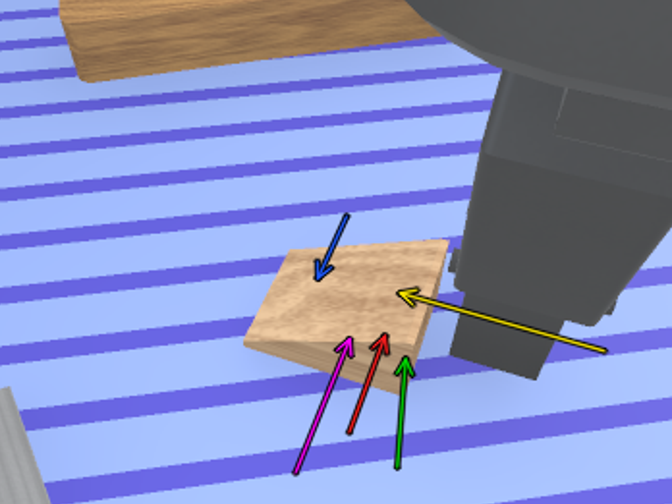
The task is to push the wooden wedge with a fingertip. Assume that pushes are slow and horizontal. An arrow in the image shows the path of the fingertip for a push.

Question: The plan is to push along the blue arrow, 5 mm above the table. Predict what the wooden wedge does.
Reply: It slides, and turns counterclockwise by about 15° (seen from above).
